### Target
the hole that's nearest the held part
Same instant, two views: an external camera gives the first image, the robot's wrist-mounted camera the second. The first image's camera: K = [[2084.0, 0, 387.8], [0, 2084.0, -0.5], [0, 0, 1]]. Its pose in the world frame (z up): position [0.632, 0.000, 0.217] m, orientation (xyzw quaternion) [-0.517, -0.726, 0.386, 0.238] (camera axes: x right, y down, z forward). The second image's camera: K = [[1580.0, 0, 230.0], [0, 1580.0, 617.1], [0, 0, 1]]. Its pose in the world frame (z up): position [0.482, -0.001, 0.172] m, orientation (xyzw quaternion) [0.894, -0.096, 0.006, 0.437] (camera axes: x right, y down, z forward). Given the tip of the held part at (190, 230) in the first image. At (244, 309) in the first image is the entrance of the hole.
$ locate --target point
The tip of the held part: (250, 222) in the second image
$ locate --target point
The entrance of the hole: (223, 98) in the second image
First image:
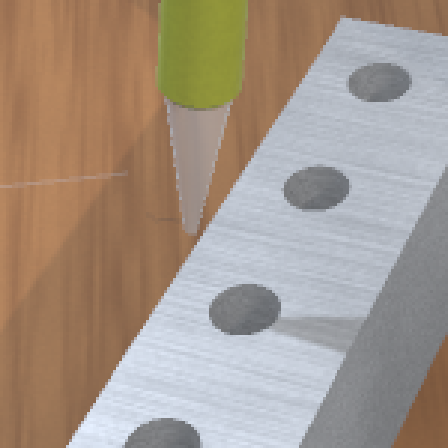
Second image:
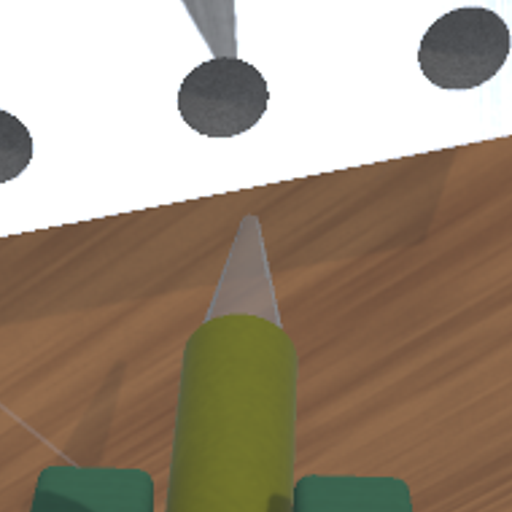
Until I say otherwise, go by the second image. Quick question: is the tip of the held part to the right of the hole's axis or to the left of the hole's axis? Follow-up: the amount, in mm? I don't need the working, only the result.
right, 1 mm
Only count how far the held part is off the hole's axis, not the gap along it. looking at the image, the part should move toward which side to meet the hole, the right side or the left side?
the left side
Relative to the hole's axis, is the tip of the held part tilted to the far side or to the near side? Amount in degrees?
far side, 6°
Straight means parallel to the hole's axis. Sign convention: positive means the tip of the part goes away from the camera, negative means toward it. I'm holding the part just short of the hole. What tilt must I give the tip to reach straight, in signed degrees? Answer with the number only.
-6
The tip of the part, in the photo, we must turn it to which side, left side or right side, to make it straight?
left
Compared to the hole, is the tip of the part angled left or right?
Right.
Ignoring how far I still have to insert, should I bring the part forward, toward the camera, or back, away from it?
I should bring it forward.
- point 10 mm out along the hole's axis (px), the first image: (236, 245)
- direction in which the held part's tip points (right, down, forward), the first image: [-0.10, 0.85, 0.52]
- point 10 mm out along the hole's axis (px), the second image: (233, 165)
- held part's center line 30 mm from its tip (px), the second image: (234, 440)
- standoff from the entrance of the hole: 11 mm
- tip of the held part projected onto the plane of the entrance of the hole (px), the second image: (238, 146)
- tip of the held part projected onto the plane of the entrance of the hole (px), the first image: (201, 302)
